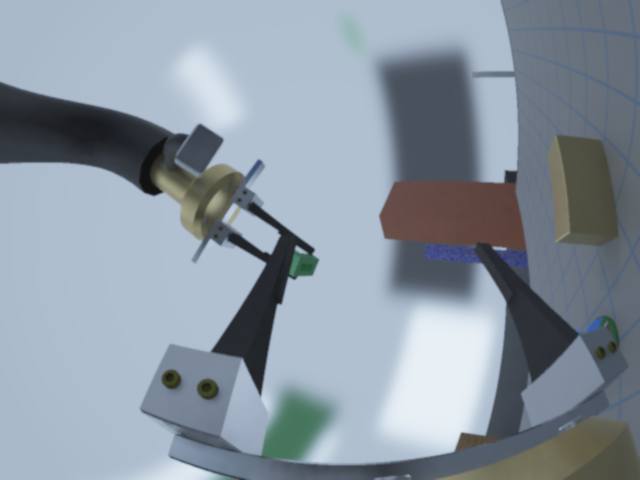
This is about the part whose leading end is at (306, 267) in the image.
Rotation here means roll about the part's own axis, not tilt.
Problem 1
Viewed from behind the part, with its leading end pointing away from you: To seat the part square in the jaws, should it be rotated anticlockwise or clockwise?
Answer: anticlockwise

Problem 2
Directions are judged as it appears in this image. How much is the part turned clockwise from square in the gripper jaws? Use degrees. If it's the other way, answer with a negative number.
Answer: -19
